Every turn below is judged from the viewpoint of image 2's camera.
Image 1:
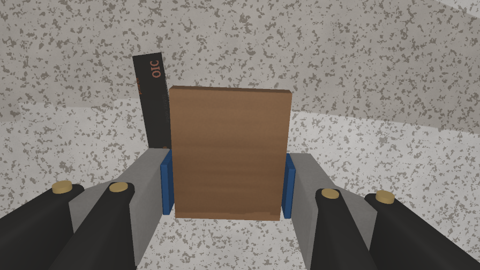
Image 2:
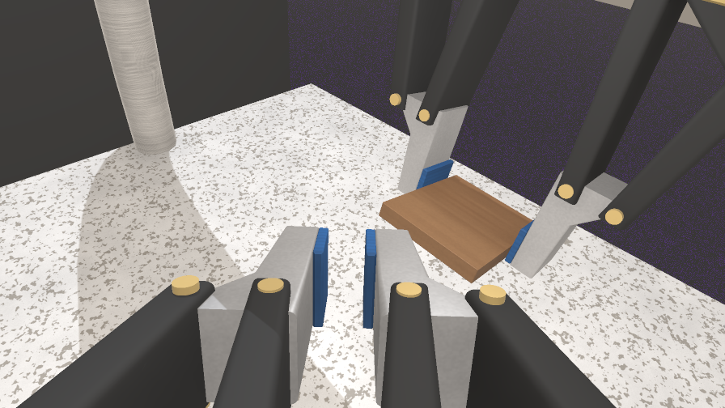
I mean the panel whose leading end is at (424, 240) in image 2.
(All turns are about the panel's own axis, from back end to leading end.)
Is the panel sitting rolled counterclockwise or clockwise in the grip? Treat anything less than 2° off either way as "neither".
neither
